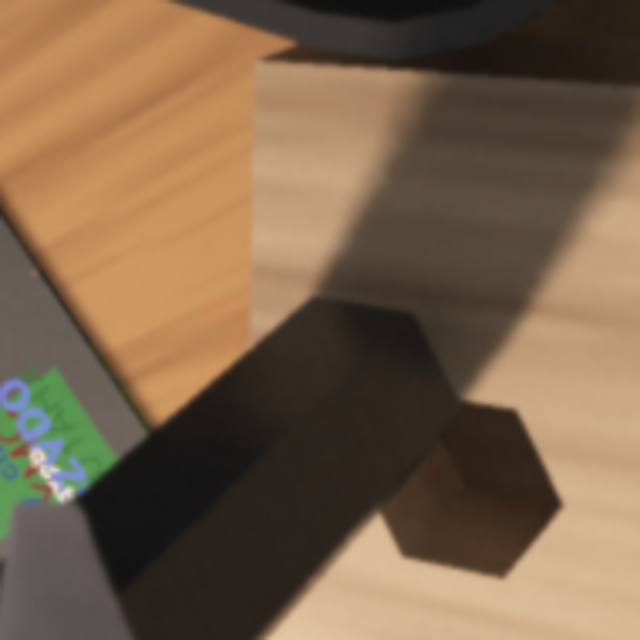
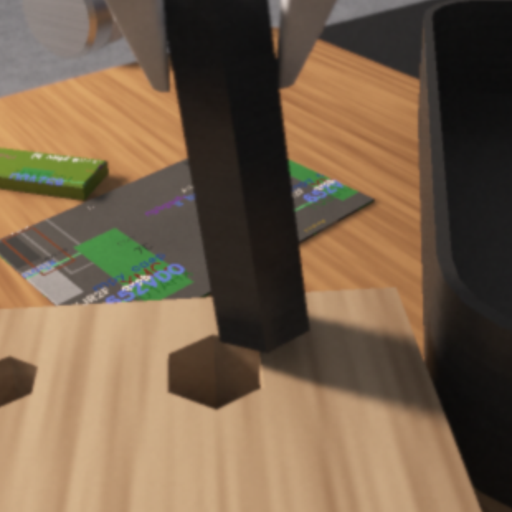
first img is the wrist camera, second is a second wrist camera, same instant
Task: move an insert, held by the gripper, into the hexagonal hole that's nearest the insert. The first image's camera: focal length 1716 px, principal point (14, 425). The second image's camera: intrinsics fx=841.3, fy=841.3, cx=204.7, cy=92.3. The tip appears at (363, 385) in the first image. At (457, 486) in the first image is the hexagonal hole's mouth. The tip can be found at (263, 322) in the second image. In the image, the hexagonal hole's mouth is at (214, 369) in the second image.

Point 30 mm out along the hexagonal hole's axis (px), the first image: (319, 637)
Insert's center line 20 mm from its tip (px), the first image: (256, 491)
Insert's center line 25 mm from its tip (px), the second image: (244, 196)
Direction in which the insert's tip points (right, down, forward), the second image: [0.15, 0.92, 0.37]
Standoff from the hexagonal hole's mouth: 3.0 mm
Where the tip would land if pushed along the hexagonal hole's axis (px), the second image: (263, 336)
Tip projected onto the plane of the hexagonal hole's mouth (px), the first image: (376, 374)
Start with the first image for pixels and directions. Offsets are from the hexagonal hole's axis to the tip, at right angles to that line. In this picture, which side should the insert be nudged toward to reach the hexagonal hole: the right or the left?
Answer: It should be nudged toward the right.
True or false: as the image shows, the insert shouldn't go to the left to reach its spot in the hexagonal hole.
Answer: True
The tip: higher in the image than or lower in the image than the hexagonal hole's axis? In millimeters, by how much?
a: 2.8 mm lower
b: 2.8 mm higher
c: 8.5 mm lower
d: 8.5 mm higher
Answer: d
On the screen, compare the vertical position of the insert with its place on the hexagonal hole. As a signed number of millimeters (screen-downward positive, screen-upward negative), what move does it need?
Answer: +8.5 mm
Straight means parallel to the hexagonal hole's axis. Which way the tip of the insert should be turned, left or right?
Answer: It should be turned to the left.
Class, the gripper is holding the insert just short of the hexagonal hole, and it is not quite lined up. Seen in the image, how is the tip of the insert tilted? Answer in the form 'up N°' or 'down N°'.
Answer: up 6°
